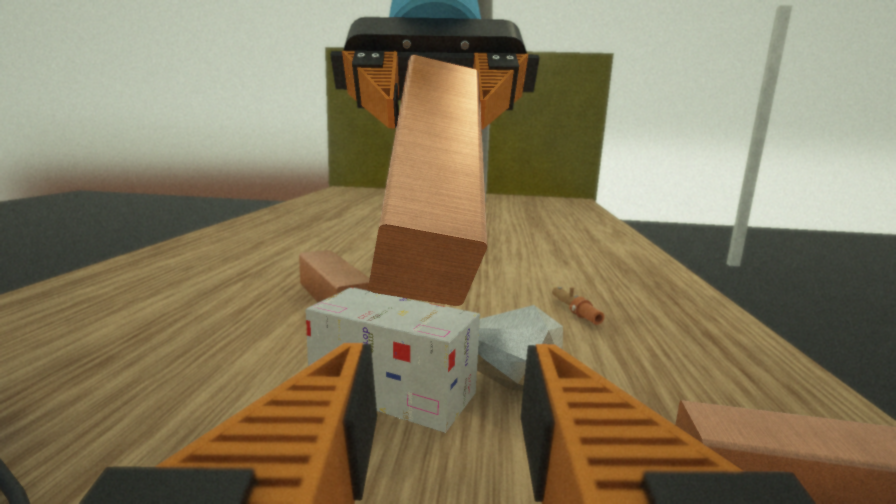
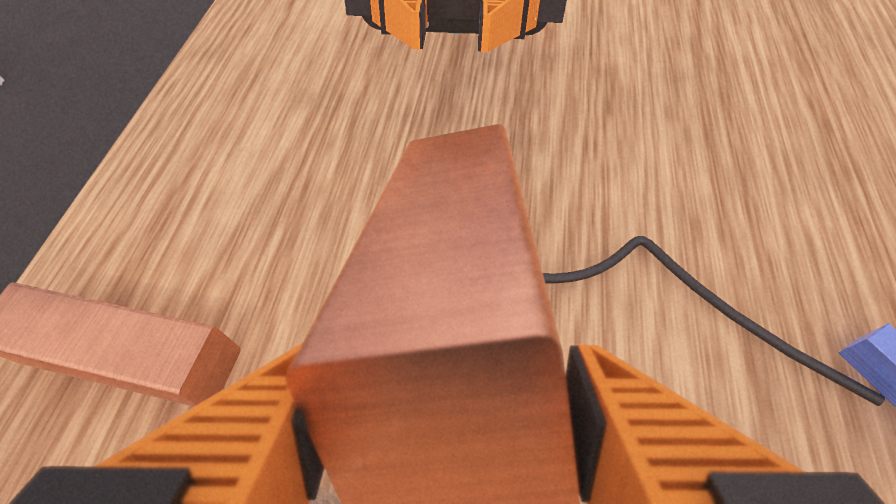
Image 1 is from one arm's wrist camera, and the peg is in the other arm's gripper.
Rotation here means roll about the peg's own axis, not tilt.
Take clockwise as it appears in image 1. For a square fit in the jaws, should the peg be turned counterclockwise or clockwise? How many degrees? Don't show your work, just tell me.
counterclockwise, 12°
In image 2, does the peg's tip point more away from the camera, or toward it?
away
